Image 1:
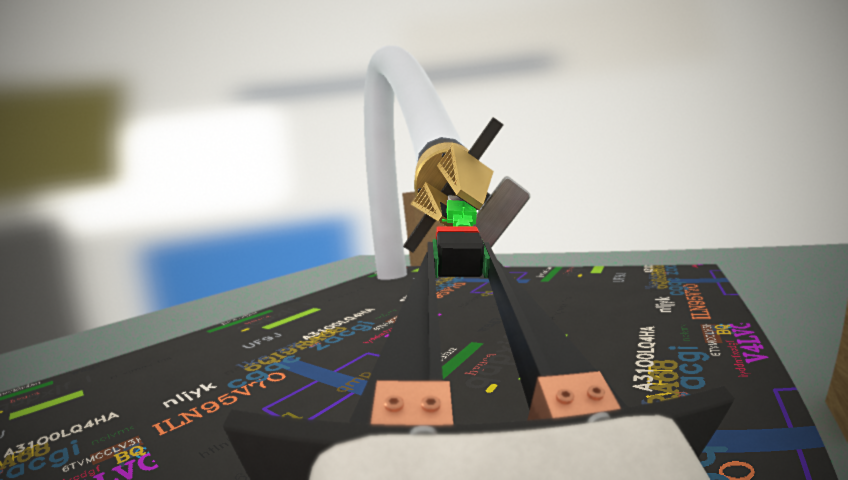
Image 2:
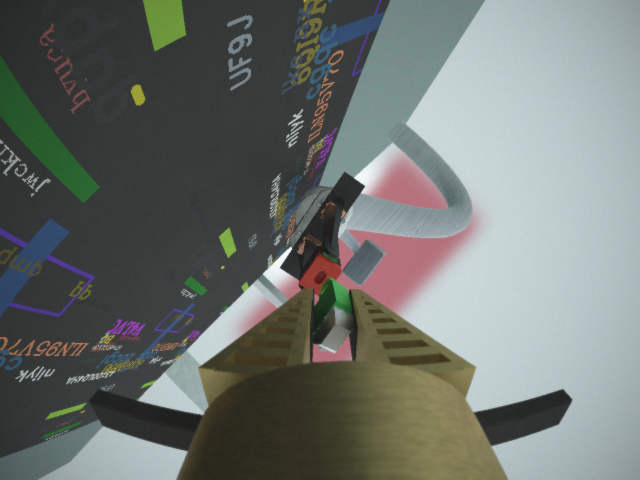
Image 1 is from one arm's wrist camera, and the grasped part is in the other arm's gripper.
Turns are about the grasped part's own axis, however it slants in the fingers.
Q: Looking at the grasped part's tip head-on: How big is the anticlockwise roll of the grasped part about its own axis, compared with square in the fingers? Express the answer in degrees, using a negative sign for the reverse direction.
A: 30
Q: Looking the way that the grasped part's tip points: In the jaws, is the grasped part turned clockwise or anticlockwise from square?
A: Clockwise
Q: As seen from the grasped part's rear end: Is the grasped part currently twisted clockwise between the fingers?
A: Yes
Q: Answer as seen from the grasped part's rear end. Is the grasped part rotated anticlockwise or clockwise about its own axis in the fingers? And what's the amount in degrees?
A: 30° clockwise
